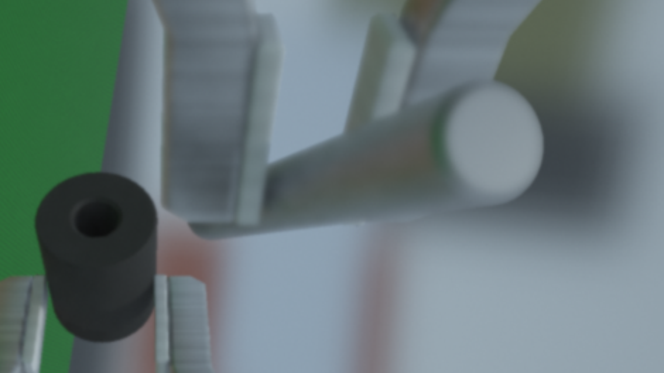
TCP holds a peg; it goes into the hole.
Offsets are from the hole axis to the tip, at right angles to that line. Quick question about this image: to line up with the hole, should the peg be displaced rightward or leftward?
It should be displaced leftward.
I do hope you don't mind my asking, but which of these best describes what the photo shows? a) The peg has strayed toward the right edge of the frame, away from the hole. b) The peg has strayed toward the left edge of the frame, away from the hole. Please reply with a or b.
a
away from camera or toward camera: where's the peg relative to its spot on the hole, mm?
toward camera, 9.5 mm
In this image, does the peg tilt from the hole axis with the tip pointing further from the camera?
yes
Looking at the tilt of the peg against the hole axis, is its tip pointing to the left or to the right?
left
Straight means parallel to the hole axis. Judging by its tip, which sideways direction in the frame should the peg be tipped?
Right
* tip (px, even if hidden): (209, 215)
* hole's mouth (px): (96, 217)
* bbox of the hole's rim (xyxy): [73, 199, 118, 235]
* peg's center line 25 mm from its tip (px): (281, 196)
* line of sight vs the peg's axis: 16.2 degrees
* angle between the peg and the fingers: 45.4 degrees
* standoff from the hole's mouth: 13.3 mm
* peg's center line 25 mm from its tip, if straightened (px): (229, 65)
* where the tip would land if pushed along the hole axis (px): (202, 269)
